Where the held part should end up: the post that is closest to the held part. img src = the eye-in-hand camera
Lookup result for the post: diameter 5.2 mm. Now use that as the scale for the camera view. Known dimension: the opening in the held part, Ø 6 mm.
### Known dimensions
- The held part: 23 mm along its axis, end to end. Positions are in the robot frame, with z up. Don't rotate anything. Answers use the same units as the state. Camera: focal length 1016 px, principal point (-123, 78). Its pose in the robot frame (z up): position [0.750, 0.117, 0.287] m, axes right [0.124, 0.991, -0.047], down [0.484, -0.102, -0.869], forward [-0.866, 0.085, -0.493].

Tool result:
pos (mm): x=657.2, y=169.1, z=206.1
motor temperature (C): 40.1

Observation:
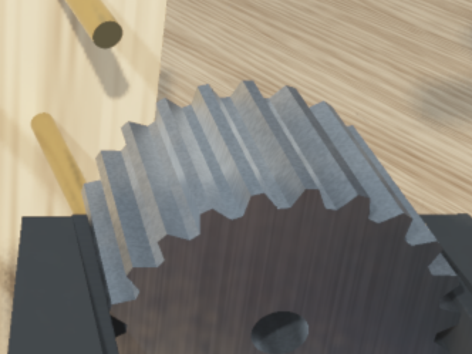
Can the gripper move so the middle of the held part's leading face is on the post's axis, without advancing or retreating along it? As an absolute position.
x=657.2, y=168.5, z=208.3
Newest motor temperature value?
40.1 C
